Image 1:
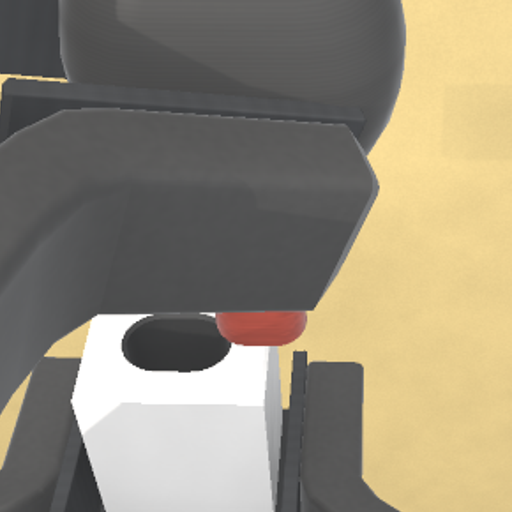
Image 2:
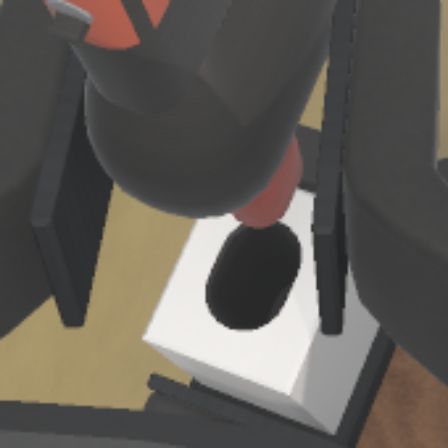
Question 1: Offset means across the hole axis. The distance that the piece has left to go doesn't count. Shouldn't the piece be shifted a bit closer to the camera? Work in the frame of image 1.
Yes
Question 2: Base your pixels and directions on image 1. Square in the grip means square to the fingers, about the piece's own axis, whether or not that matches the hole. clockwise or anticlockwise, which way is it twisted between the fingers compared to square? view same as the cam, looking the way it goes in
clockwise
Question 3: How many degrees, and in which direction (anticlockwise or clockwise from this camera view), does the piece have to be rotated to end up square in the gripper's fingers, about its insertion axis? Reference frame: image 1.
19.2°, anticlockwise
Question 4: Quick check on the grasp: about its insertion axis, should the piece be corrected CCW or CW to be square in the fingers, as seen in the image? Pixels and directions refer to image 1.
CCW
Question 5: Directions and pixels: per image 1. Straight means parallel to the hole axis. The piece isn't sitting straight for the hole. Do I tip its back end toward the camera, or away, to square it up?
Away
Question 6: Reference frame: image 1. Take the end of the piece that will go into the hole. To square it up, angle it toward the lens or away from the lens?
Toward the lens
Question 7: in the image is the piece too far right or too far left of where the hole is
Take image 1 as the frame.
too far right
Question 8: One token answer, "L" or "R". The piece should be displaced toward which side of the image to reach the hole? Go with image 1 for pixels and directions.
L
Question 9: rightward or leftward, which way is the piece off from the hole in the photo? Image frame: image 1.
rightward
